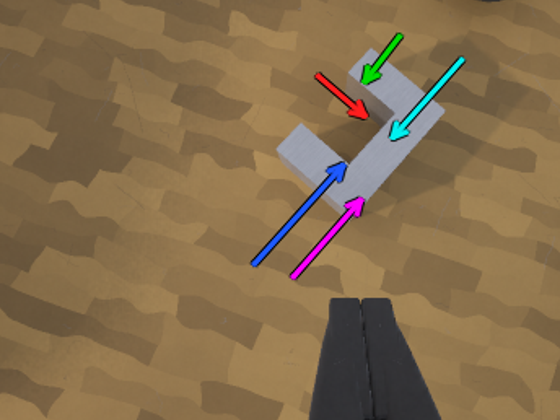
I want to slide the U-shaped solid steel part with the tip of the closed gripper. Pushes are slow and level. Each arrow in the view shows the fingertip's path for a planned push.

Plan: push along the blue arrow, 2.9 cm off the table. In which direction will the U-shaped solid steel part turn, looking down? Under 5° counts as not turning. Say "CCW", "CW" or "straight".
straight
